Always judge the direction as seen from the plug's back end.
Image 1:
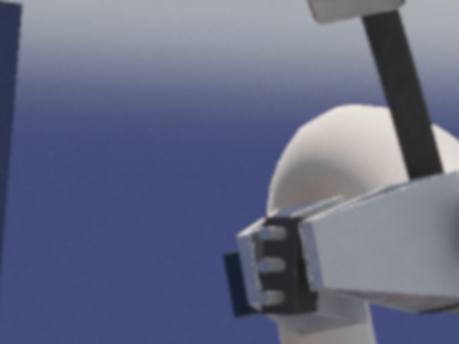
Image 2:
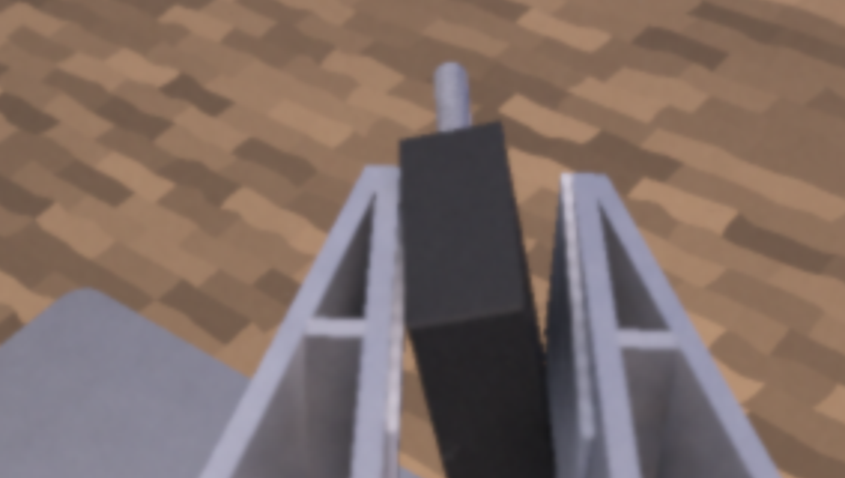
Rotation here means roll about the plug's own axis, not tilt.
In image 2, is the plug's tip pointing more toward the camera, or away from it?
away
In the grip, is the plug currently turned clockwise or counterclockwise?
counterclockwise
